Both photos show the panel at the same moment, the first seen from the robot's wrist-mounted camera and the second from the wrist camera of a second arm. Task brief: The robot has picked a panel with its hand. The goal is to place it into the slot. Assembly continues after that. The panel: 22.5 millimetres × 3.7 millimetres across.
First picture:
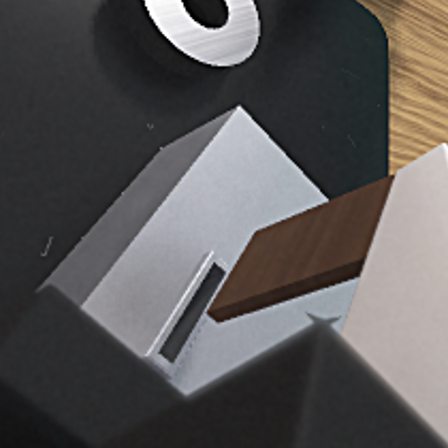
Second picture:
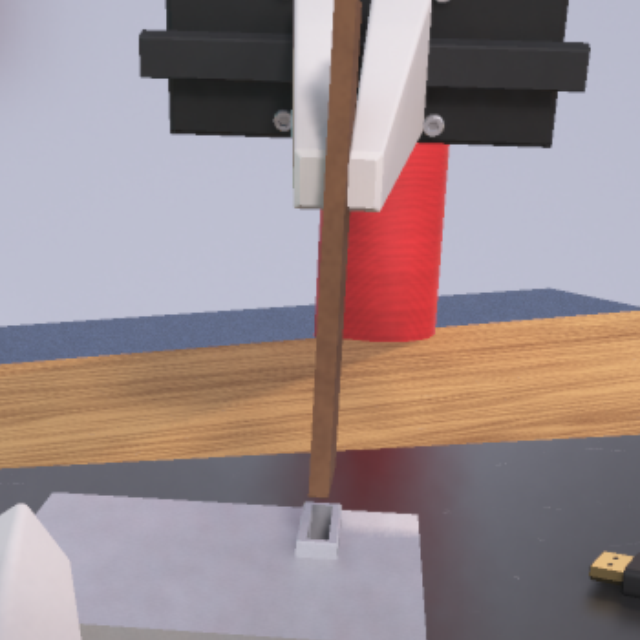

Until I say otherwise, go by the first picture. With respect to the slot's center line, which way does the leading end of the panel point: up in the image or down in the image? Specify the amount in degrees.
0°

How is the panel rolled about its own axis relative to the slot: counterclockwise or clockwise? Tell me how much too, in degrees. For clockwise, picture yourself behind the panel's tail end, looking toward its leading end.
1° clockwise

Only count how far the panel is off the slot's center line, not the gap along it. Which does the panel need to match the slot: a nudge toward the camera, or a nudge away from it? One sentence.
It needs a nudge toward the camera.

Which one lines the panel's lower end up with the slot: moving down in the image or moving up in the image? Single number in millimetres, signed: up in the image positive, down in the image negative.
-4.0

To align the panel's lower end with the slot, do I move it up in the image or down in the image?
Down

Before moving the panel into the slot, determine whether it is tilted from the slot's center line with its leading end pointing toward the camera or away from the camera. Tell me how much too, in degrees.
0°

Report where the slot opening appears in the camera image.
(194, 309)

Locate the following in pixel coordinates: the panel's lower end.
(237, 274)

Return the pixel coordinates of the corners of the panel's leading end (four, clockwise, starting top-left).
(254, 231), (264, 241), (216, 323), (204, 312)

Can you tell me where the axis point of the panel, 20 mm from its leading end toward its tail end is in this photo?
(299, 251)

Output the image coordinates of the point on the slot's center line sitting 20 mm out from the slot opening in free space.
(254, 288)

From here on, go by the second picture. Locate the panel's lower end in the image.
(322, 481)

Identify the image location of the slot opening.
(320, 521)

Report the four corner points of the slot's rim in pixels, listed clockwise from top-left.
(312, 504), (332, 505), (328, 540), (306, 538)

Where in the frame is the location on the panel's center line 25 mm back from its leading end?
(329, 354)

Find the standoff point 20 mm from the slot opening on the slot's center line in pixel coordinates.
(325, 424)

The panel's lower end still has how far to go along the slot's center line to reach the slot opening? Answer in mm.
10.1 mm

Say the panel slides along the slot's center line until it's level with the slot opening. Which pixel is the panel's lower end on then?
(319, 531)

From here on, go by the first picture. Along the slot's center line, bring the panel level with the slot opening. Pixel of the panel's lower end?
(208, 285)
